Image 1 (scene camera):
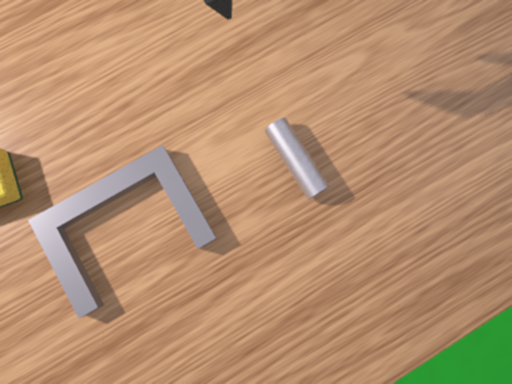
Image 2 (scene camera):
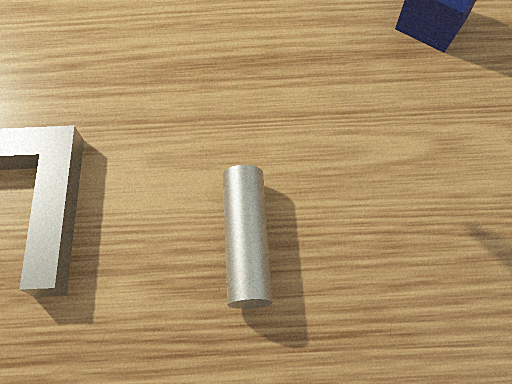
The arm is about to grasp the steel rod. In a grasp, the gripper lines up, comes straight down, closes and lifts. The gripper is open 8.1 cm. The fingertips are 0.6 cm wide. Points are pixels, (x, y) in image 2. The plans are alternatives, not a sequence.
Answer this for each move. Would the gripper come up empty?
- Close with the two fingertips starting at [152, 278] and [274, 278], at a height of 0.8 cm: No.
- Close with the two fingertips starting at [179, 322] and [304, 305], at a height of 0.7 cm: Yes.
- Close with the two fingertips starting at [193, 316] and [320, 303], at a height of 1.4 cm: Yes.
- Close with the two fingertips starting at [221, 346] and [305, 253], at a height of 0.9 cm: Yes.
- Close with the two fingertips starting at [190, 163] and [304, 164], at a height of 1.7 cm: Yes.
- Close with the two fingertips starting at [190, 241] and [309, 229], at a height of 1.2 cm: No.
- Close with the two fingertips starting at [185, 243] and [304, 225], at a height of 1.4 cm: No.
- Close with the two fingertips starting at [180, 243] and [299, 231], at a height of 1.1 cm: No.
